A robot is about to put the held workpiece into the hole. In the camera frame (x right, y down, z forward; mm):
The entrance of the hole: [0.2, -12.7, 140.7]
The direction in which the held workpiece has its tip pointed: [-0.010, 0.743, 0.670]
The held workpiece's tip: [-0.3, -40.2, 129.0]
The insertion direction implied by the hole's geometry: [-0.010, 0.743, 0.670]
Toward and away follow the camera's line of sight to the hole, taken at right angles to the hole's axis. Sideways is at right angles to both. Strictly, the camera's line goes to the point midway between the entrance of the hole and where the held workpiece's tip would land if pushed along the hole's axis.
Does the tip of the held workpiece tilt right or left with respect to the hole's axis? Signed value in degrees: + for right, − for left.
0
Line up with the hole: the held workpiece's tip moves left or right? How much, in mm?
1 mm right
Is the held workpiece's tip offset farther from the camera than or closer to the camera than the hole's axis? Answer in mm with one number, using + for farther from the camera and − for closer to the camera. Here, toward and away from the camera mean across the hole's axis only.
10
